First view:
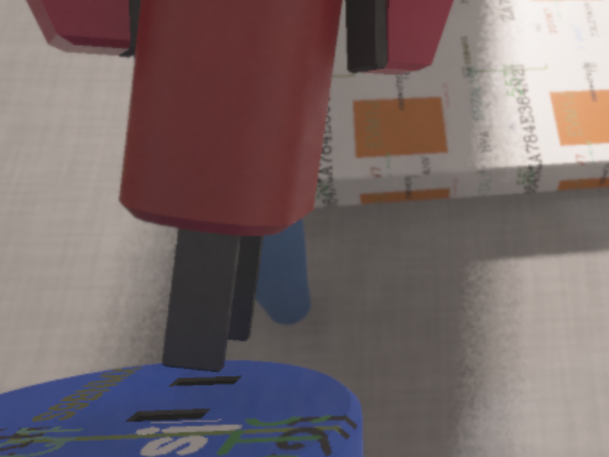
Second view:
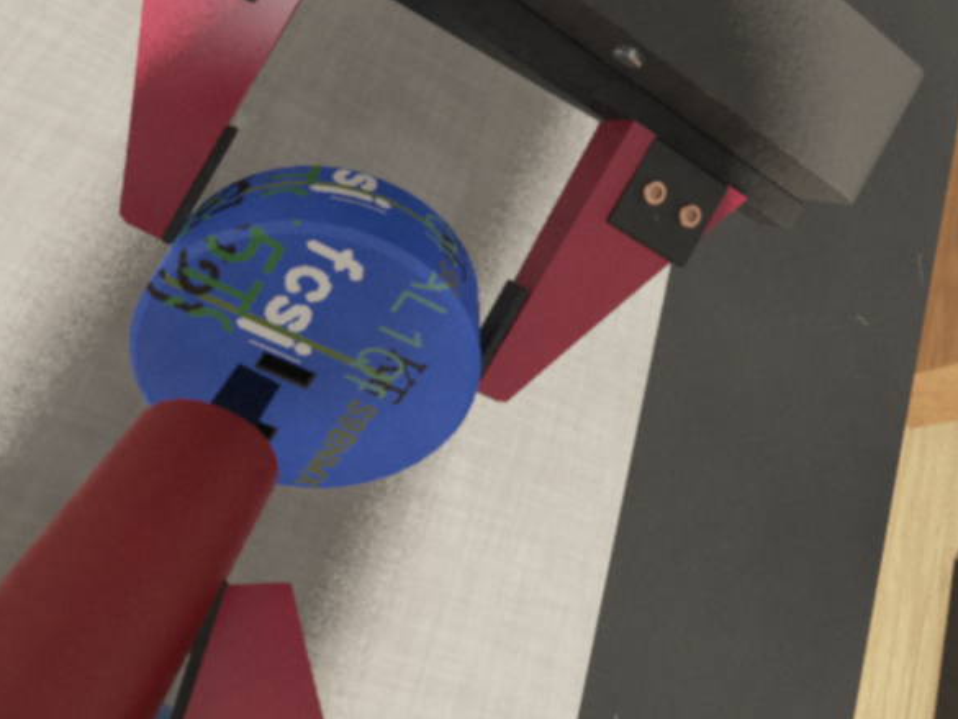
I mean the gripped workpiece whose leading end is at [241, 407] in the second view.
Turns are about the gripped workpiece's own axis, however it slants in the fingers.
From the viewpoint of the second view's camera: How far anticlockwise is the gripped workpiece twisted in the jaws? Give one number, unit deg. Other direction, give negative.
-30
